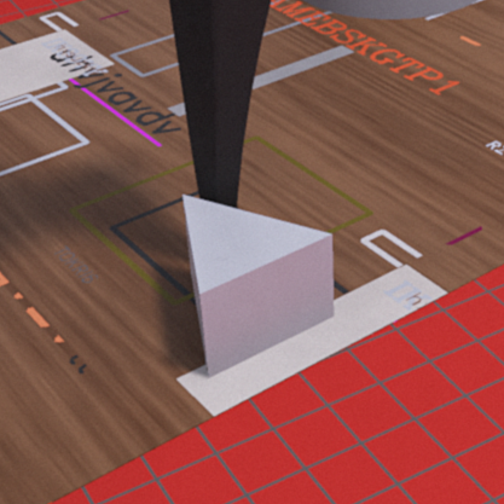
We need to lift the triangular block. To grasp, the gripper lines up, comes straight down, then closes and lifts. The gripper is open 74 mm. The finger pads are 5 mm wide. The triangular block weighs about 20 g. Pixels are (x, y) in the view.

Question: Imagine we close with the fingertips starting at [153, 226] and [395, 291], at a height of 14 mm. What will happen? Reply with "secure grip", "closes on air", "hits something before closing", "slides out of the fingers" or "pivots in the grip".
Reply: secure grip
